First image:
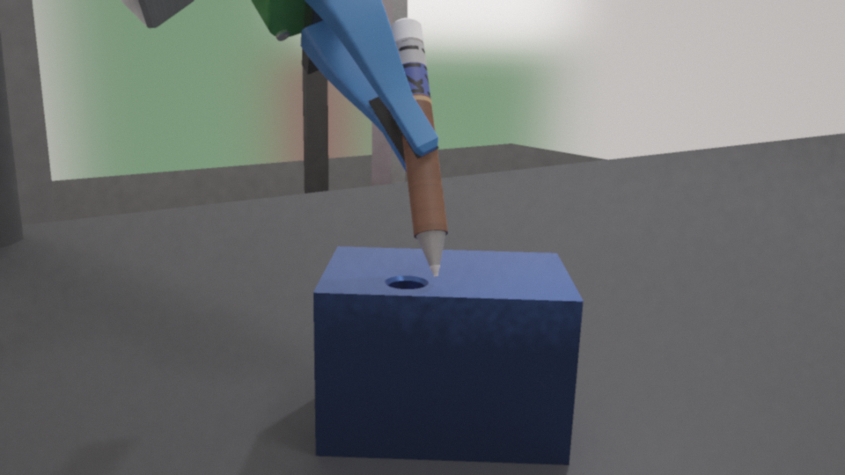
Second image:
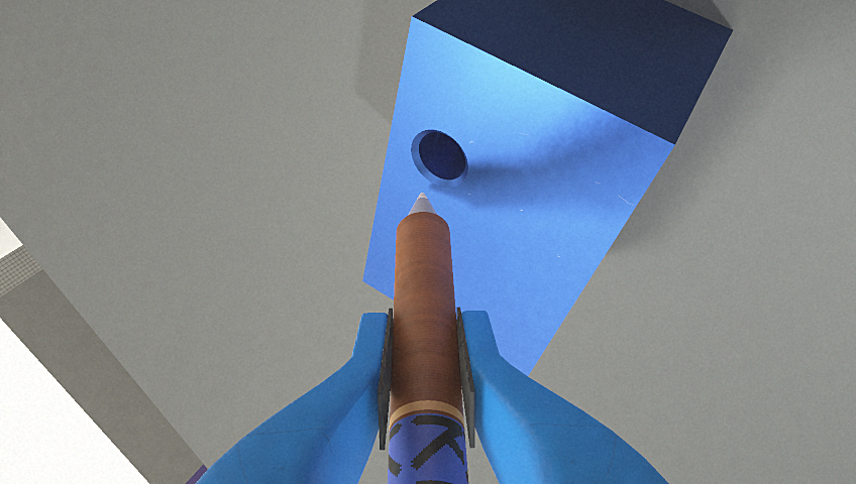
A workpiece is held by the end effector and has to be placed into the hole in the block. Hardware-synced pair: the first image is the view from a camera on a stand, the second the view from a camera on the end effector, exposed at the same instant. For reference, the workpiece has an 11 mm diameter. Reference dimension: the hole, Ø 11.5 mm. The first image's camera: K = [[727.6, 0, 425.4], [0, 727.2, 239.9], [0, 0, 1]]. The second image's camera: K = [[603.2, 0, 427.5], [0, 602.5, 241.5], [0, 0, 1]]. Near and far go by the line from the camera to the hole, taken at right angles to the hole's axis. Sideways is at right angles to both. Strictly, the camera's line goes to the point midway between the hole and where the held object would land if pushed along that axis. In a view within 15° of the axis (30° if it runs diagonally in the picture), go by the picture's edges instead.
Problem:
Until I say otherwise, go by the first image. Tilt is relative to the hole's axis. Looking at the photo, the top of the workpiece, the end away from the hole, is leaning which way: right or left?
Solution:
left
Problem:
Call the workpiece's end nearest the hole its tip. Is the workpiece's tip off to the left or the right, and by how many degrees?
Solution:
The right, 8°
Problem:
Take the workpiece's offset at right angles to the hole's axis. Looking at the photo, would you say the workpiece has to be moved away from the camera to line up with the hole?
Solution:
Yes
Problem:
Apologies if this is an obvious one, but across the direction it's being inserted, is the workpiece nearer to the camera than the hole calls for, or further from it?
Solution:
nearer
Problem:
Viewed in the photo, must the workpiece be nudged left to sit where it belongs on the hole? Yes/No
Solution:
Yes
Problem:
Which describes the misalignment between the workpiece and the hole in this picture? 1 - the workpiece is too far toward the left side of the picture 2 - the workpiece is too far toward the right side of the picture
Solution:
2
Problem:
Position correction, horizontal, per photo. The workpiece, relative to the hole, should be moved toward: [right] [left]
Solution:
Left
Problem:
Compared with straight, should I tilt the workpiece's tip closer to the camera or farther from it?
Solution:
Farther from the camera.
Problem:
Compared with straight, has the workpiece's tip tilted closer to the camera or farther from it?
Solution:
Closer to the camera.
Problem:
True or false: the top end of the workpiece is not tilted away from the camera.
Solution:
False
